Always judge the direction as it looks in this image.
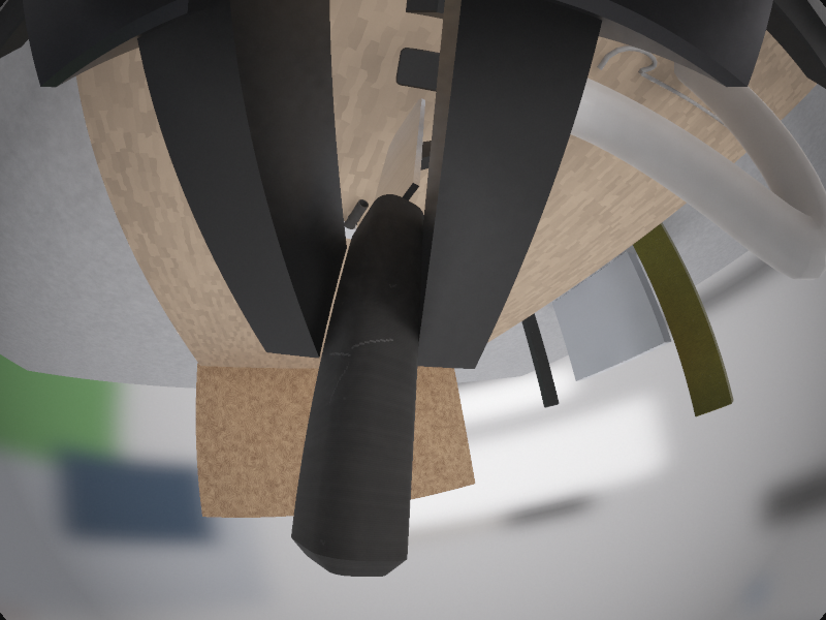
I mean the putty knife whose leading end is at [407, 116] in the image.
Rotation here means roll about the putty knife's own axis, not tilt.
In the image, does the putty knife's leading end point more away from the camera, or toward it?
Away
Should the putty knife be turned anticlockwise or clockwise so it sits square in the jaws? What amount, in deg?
Anticlockwise, 29°
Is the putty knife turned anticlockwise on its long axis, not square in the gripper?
No
